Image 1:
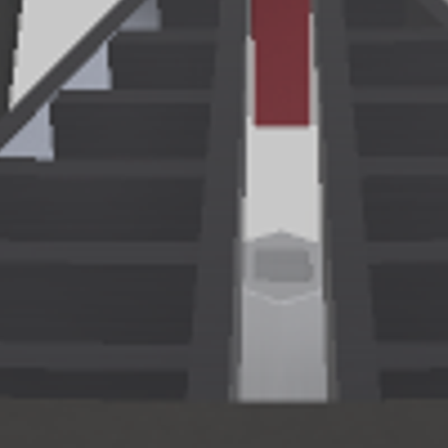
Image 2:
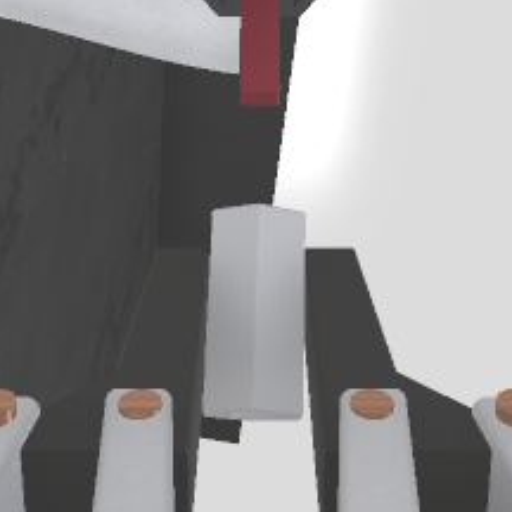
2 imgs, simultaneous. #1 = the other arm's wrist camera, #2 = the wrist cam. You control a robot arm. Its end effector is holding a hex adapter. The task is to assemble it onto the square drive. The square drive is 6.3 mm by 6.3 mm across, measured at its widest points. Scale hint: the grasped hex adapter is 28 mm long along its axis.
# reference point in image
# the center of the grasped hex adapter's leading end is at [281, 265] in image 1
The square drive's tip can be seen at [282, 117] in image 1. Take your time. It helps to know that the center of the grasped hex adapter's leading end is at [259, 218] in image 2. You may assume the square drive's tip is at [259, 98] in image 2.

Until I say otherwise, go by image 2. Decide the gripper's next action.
It's lined up and straight, so slide it straight on.
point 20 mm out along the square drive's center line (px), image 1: [282, 267]
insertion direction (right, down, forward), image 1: [-0.01, -0.94, -0.33]
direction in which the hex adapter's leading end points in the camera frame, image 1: [0.02, -0.93, -0.36]
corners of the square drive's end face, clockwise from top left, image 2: [242, 90], [277, 90], [277, 105], [242, 105]
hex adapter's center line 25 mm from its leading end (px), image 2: [253, 394]
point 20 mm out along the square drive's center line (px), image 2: [260, 220]
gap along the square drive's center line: 19.6 mm
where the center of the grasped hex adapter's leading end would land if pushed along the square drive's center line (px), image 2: [258, 98]
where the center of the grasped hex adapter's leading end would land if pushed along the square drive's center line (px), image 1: [280, 117]
